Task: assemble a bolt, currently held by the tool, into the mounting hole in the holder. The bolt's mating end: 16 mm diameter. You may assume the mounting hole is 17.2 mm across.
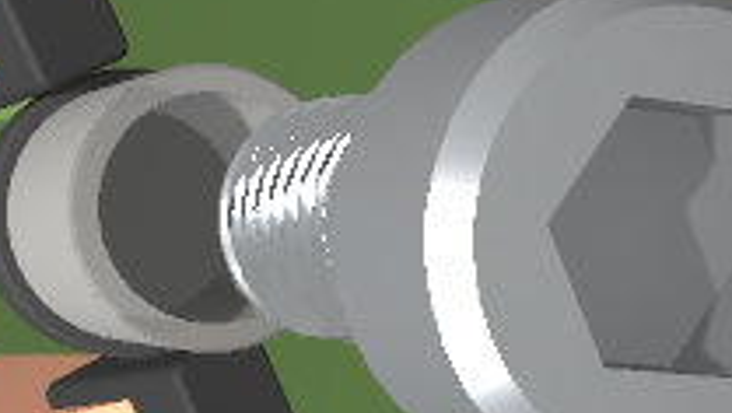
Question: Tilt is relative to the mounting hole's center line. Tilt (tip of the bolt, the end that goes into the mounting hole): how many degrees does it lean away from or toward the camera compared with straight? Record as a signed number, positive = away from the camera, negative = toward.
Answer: -2°

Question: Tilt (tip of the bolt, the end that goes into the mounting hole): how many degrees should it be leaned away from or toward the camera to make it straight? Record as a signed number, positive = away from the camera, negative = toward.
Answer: 2°

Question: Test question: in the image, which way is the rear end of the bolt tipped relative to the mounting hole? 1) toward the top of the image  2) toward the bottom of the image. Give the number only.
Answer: 2

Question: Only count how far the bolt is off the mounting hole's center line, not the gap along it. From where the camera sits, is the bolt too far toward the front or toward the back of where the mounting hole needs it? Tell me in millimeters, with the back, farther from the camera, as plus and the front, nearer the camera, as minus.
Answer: +1.8 mm

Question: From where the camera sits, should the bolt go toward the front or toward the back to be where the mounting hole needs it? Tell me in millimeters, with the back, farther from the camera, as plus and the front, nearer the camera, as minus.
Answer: -1.8 mm

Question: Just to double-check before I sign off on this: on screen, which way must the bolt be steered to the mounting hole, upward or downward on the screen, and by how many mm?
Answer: Upward, 1.1 mm
